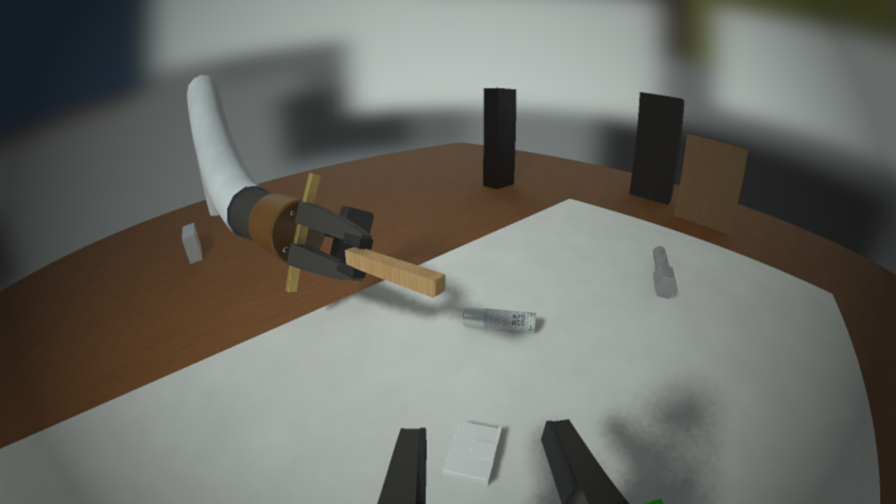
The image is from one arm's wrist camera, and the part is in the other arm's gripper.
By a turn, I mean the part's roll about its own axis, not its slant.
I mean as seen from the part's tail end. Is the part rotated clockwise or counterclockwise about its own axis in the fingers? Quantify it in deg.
Clockwise, 21°
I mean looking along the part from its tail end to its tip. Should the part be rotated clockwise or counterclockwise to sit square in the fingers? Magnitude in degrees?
Counterclockwise, 21°
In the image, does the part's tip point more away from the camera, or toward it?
Toward
